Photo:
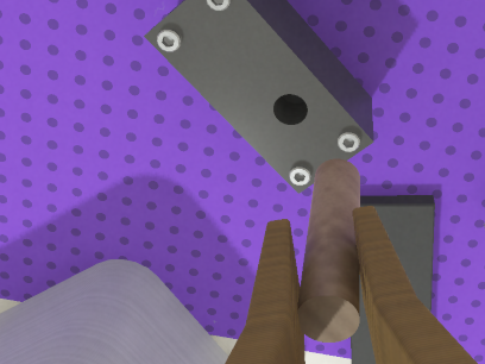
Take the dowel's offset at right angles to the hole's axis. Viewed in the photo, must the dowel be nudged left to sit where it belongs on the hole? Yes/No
Yes
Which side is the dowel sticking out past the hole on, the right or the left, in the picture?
right
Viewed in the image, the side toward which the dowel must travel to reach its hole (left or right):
Left
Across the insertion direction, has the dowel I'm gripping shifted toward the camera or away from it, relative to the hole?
It has shifted toward the camera.
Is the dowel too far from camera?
No
